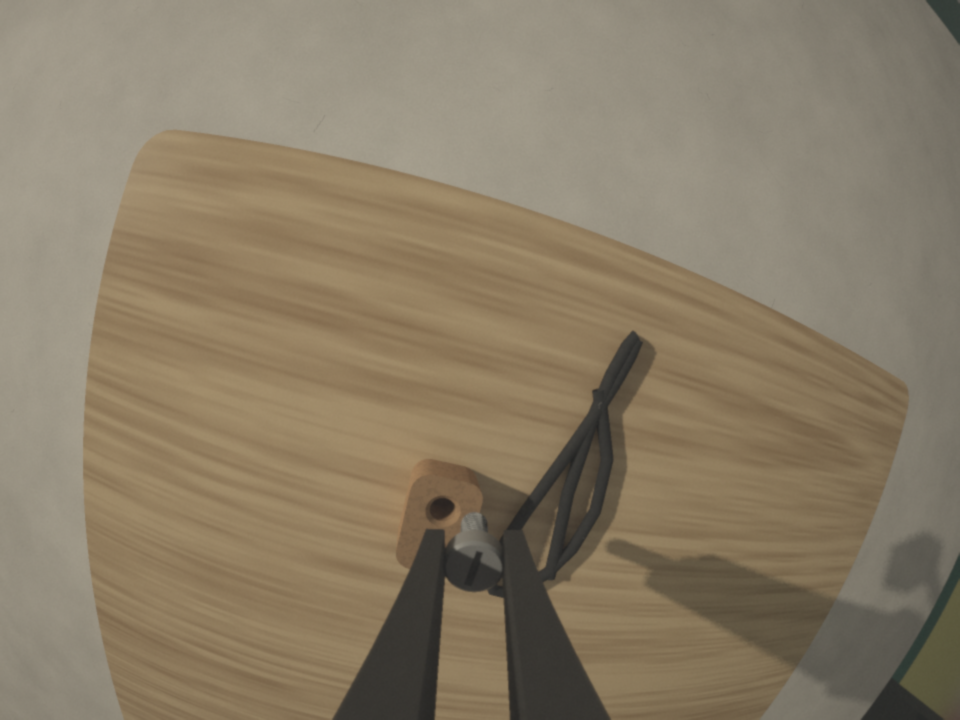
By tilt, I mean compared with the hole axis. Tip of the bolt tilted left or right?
Right
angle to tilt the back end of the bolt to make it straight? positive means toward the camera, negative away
-3°
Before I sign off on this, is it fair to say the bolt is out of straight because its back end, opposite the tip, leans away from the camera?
No
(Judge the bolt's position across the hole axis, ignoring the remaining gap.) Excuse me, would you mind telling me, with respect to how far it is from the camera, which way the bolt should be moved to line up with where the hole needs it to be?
Farther from the camera
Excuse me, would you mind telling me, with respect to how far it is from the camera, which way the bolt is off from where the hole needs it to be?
Too near the camera
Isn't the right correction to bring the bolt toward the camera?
No
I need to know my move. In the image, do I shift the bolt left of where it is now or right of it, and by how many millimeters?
Left of it, 9.1 mm
